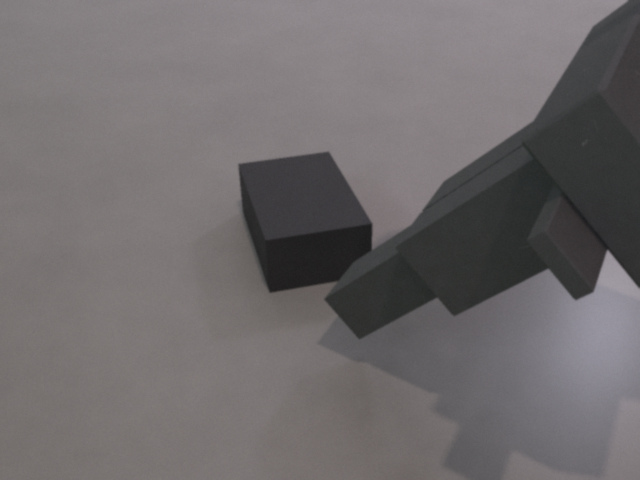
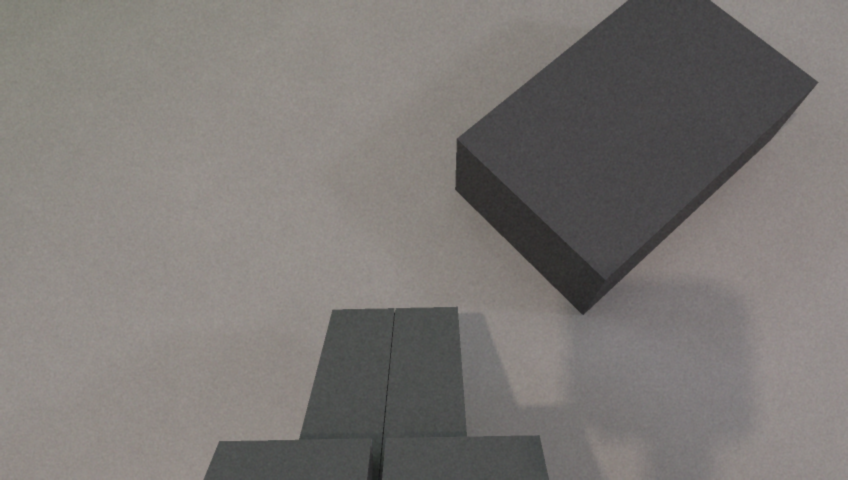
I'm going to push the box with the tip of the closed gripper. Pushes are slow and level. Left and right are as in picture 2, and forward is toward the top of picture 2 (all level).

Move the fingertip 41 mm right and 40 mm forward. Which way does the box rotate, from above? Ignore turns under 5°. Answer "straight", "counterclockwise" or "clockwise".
straight

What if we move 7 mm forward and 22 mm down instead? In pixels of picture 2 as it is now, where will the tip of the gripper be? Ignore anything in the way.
[402, 341]

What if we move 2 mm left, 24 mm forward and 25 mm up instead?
[380, 208]

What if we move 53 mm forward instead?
[399, 145]

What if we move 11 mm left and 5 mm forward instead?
[348, 329]

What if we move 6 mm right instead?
[422, 348]
